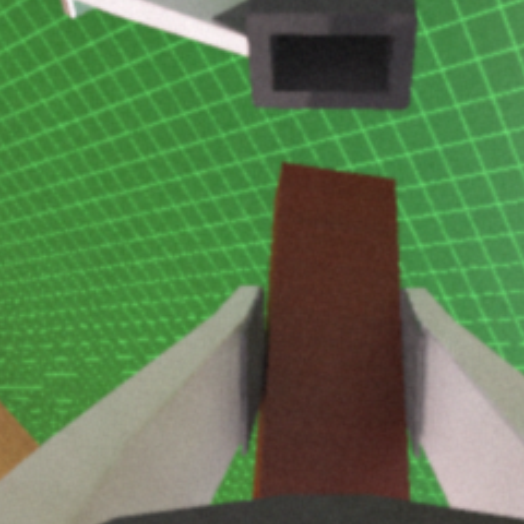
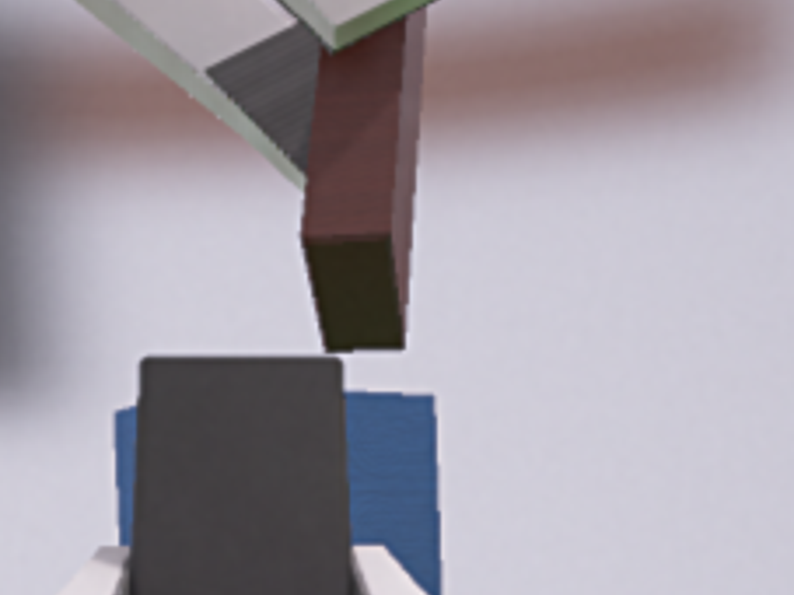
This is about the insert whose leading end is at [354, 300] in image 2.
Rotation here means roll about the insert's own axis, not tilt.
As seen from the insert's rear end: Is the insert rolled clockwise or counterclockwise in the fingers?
clockwise
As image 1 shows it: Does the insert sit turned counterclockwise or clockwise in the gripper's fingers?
clockwise
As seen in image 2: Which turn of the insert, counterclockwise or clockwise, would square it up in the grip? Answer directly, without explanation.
clockwise
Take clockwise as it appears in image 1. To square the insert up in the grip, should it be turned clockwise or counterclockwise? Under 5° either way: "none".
counterclockwise
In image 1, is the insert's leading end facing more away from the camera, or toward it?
away
